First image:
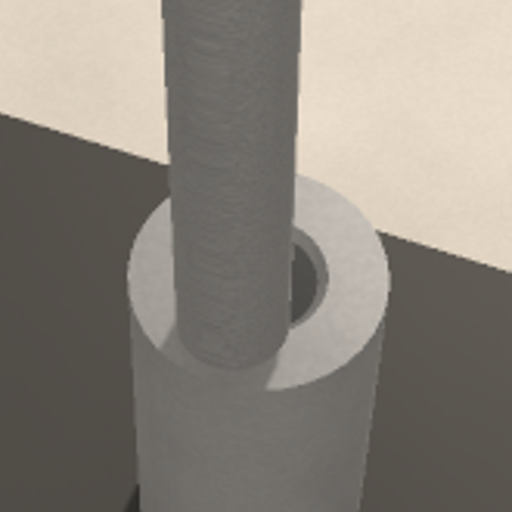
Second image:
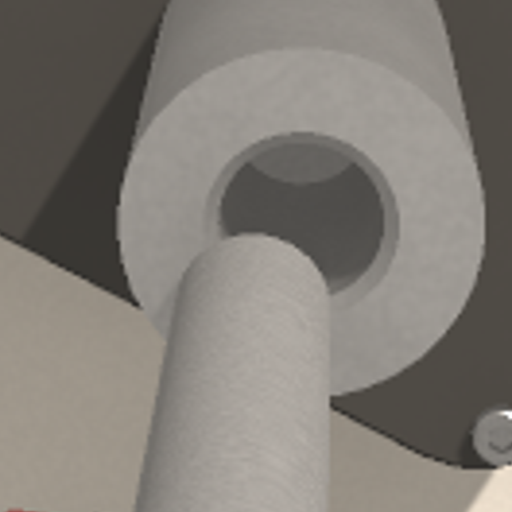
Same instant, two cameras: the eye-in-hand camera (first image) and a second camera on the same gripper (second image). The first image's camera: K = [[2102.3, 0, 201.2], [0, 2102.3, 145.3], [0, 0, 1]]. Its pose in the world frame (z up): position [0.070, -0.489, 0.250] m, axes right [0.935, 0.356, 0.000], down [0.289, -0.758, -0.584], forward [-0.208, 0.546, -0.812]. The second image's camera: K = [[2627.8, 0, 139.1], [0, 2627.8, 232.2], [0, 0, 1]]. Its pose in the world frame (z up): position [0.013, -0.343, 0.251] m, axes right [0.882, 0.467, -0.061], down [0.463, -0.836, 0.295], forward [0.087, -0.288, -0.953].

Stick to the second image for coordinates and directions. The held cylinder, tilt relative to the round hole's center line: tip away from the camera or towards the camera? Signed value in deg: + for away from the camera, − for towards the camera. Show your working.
If it were straight, the held cylinder would be seen about 19° from end-on
It's seen about 18° from end-on
Its tail end leans 19 - 18 = 1° towards the camera, so its tip points away from the camera
Answer: 1
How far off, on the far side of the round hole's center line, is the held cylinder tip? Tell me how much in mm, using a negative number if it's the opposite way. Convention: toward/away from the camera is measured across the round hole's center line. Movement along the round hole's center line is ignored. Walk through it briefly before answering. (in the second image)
The second image: tip at (252, 309), round hole at (300, 227)
The first image: tip at (232, 320), round hole at (258, 275)
Let g be the gap along the axis, d the offset away from the second image's camera, and s the offset to the right in the second image
s ≈ -3.0 mm
In the second image it looks 5.5 mm out along the axis: 0.29 g + 0.96 d + 0.03 s = 5.5
In the first image it looks -4.3 mm out along the axis: 0.53 g - 0.84 d + 0.13 s = -4.3
Solving: g = 1.3 mm, d = 5.4 mm
Answer: 5.4
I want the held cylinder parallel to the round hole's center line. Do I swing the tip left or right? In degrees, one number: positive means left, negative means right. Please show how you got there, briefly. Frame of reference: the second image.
Tip at (252, 309)
30 mm back along its center line: (235, 475)
If it were straight, that would be at (241, 482)
The difference has a component of 6.9 px left
At about 17.83 px/mm, that's 6.9 / 17.83 = 0.4 mm
Its tail end leans asin(0.4 / 30) = 1° that way, so its tip points right
Answer: 1
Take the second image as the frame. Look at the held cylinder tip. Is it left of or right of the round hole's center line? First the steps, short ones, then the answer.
Tip at (252, 309), round hole at (300, 227)
Gap along the axis ≈ 1.3 mm
Pushed straight in, it lands at (252, 303)
Its miss has a component of 45.5 px left
Scale that way ≈ 14.91 px/mm
Offset = 45.5 / 14.91 = 3.1 mm
Answer: Left
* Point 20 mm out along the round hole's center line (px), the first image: (263, 151)
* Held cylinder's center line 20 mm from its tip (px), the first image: (232, 195)
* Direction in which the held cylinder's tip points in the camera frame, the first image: [0.01, 0.59, 0.80]
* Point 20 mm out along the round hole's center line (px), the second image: (300, 325)
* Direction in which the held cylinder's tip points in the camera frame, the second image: [0.07, -0.28, 0.96]
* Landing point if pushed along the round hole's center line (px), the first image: (232, 328)
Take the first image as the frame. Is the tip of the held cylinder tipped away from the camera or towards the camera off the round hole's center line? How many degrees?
1 degree towards
